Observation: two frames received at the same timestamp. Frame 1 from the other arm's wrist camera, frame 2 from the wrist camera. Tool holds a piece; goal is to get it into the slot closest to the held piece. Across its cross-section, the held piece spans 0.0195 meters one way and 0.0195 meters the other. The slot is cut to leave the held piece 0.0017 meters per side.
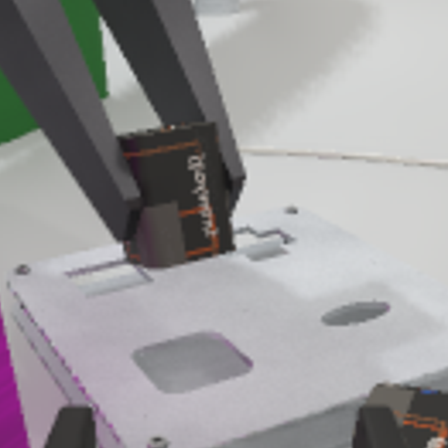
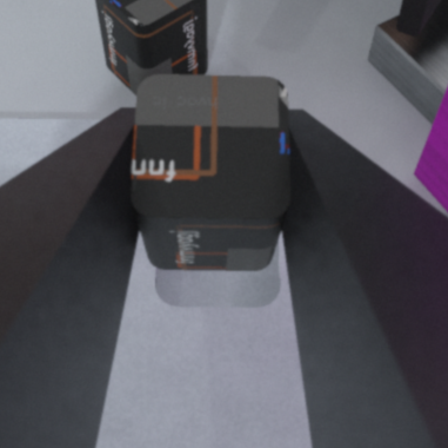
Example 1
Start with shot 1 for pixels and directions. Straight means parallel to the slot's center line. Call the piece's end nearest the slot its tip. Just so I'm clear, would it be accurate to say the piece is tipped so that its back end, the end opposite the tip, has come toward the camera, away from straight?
No

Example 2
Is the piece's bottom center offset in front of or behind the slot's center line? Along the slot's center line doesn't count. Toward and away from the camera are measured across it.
Behind

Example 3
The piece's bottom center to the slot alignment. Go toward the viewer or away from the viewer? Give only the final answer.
Toward

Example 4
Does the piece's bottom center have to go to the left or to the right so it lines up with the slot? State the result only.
Right

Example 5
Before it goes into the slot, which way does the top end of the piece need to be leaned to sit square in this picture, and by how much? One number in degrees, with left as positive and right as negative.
-5.8°
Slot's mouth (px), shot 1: [191, 360]
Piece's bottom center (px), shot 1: [179, 255]
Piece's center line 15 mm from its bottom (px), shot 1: [167, 184]
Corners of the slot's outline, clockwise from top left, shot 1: [125, 351], [214, 327], [261, 369], [165, 398]
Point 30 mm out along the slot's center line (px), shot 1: [183, 234]
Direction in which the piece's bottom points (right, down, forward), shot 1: [0.15, 0.92, 0.37]
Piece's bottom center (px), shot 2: [210, 209]
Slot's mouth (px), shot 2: [218, 250]
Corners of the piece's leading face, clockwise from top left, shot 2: [151, 151], [271, 153], [273, 271], [145, 269]
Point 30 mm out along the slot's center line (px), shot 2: [219, 156]
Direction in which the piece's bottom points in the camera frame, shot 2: [-0.02, 0.37, 0.93]
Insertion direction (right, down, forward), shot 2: [-0.01, 0.57, 0.82]
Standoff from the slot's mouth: 23.2 mm
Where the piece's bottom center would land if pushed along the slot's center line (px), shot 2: [211, 276]
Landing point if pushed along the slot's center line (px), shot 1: [186, 348]

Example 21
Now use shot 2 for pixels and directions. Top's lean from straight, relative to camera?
13.2° toward the camera.
